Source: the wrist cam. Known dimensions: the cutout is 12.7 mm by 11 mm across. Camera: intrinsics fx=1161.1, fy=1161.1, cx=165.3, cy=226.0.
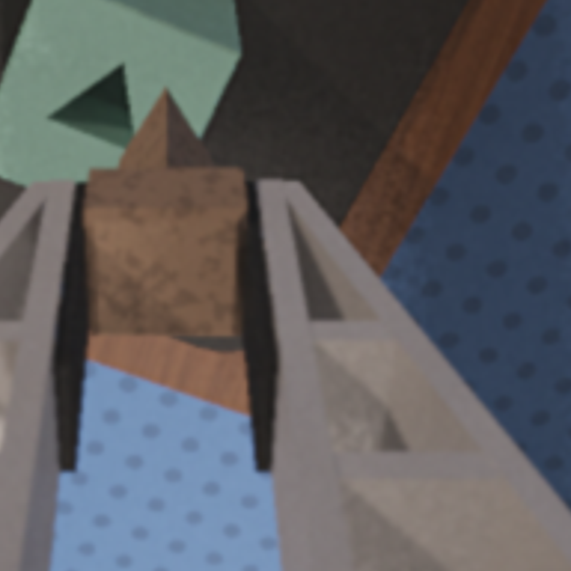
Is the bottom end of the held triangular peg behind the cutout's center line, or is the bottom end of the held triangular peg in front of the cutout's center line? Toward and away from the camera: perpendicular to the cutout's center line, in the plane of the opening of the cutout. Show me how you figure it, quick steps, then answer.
Leading end at (165, 136), cutout at (102, 111)
Gap along the axis ≈ 10.9 mm
Pushed straight in, it lands at (166, 101)
Its miss has a component of 16.1 px toward the viewer
Scale that way ≈ 7.3 px/mm
Offset = 16.1 / 7.3 = 2.2 mm
Answer: in front

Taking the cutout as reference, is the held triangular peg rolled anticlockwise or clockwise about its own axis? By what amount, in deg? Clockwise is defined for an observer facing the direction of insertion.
23° anticlockwise

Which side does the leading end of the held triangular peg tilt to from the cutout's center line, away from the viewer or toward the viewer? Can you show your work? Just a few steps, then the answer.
If it were straight, the held triangular peg would be seen about 24° from end-on
It's seen about 28° from end-on
Its back end leans 28 - 24 = 4° away from the viewer, so its leading end points toward the viewer
Answer: toward
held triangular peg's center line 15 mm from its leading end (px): (165, 201)
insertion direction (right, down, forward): [0.01, -0.47, 0.88]
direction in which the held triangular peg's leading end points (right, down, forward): [0.00, -0.53, 0.85]
